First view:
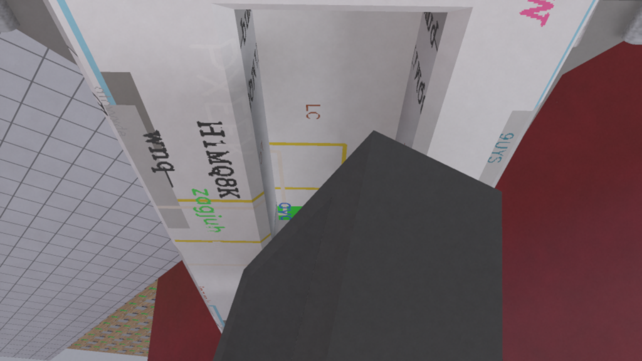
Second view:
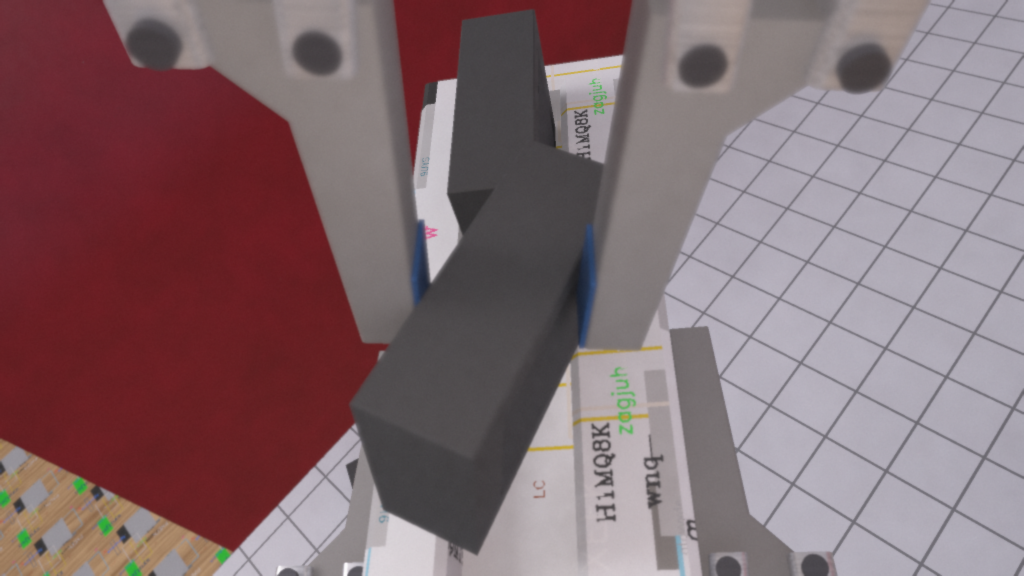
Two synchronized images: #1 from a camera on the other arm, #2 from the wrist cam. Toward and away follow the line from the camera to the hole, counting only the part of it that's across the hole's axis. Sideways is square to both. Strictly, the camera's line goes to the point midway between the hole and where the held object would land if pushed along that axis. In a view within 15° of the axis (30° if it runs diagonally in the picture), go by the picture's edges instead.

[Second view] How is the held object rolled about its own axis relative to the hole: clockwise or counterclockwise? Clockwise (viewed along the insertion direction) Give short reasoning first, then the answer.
Across its leading end, its midline runs from (459, 379) to (544, 415)
Matched to the hole, that would run from (454, 395) to (548, 398)
So it's rolled about 24° clockwise
So: clockwise
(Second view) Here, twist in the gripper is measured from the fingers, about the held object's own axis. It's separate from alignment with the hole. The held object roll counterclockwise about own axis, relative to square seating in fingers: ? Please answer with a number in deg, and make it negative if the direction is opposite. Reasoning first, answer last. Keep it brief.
Across its leading end, its midline runs from (459, 379) to (544, 415)
Square in the fingers, that would run from (454, 395) to (548, 398)
So it's rolled about 24° clockwise
So: -24
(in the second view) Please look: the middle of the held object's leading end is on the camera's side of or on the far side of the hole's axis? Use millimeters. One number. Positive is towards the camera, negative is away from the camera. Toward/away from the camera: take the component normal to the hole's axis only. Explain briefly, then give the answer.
The second view: leading end at (501, 397), hole at (511, 443)
The first view: leading end at (337, 239), hole at (332, 189)
Let g be the gap along the axis, d the offset away from the second view's camera, and s the offset to the right in the second view
s ≈ 1.9 mm
In the second view it looks 8.4 mm out along the axis: 0.42 g + 0.91 d - 0.02 s = 8.4
In the first view it looks 8.4 mm out along the axis: 0.82 g + 0.54 d + 0.21 s = 8.4
Solving: g = 5.2 mm, d = 6.9 mm
So: -6.9
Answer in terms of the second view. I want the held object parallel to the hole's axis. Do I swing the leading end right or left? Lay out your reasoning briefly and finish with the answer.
Leading end at (501, 397)
30 mm back along its center line: (504, 304)
If it were straight, that would be at (464, 312)
The difference has a component of 39.9 px right
At about 6.41 px/mm, that's 39.9 / 6.41 = 6.2 mm
Its tail end leans asin(6.2 / 30) = 12° that way, so its leading end points left
So: right
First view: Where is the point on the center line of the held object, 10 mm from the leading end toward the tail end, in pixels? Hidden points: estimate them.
(324, 296)
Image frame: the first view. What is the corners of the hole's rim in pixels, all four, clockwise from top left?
(231, 19), (450, 22), (381, 272), (274, 270)
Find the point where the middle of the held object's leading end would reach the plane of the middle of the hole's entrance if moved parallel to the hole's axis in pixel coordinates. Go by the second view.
(506, 409)
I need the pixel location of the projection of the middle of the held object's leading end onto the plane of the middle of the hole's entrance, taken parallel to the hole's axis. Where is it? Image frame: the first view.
(336, 212)
